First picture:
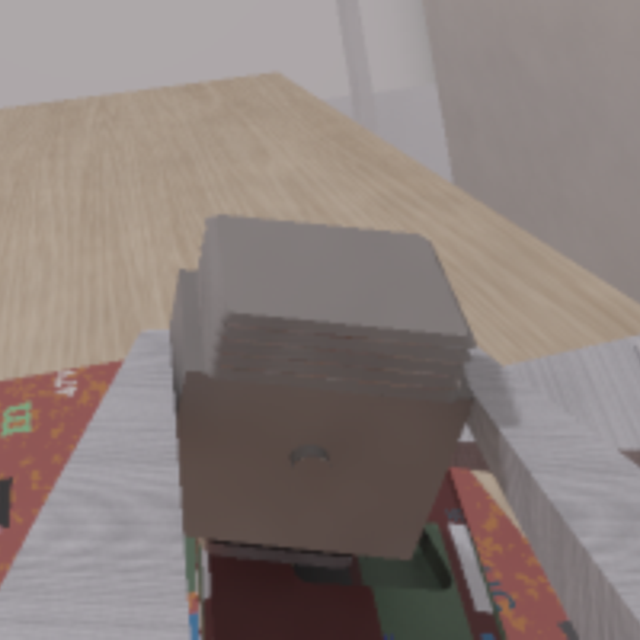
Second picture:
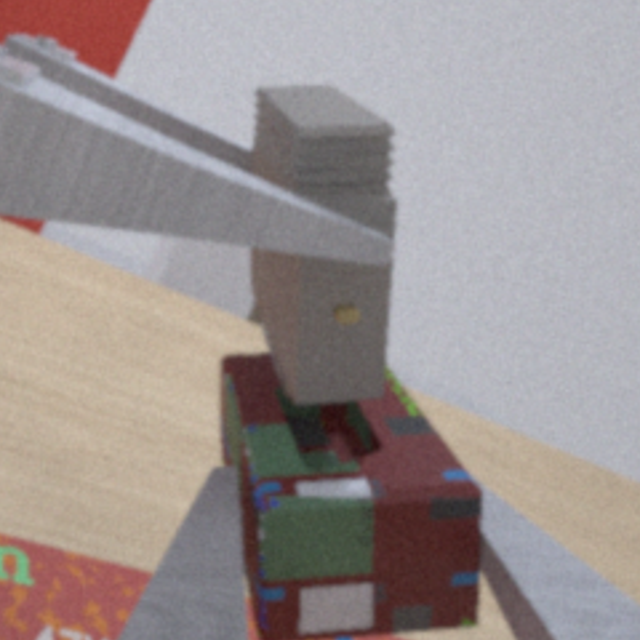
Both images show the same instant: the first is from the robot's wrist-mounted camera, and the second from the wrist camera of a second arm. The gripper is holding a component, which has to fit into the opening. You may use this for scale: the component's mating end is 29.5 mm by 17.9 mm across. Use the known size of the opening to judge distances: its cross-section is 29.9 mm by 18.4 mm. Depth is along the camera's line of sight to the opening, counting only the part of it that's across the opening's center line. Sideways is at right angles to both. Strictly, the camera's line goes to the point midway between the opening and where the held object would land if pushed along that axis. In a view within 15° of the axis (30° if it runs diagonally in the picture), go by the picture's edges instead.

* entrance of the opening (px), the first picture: (362, 529)
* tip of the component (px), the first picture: (267, 509)
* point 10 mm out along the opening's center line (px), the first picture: (366, 498)
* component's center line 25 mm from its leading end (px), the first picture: (289, 429)
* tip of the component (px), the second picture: (306, 359)
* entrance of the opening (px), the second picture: (328, 422)
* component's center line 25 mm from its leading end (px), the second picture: (309, 268)
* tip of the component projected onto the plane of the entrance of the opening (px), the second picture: (306, 375)
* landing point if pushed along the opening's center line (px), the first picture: (266, 523)
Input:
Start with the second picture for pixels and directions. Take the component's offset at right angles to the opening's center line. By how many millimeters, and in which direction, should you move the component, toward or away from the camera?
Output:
18.2 mm toward the camera
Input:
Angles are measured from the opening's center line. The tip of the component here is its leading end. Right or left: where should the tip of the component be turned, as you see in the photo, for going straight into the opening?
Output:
right
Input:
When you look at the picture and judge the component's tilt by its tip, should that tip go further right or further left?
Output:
The tip should go further right.
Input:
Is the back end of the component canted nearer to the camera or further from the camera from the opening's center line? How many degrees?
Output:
7° nearer
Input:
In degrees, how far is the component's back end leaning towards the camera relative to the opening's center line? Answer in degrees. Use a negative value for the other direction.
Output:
7
